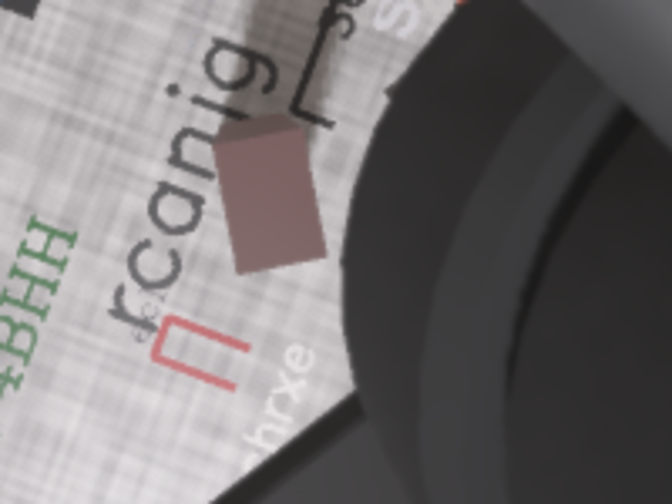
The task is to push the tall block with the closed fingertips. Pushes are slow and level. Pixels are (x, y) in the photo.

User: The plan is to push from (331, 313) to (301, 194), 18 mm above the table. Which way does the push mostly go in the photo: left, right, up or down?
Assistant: up

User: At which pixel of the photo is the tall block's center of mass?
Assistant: (263, 178)

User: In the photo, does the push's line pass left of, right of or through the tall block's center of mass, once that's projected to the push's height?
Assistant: Right of it

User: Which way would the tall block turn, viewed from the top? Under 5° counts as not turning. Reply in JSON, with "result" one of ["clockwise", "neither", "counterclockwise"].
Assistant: {"result": "counterclockwise"}
